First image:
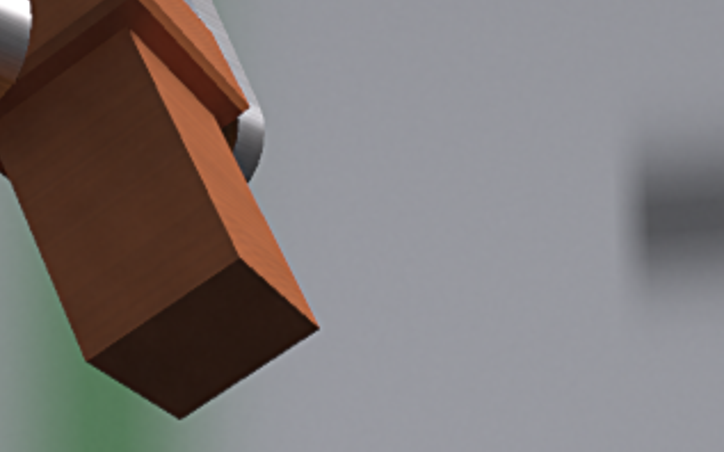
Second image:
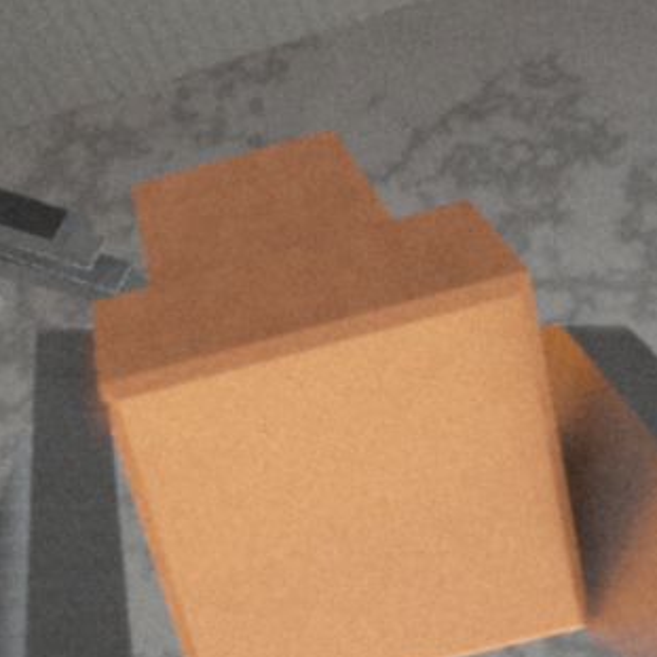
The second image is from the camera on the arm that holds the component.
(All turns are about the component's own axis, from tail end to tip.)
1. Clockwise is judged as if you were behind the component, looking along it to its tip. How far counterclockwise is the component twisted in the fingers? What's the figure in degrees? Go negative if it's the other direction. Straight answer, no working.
16.4
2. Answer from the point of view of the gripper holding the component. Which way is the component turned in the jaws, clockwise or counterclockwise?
Counterclockwise
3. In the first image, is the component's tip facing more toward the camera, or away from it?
Toward
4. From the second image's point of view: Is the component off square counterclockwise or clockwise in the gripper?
Counterclockwise
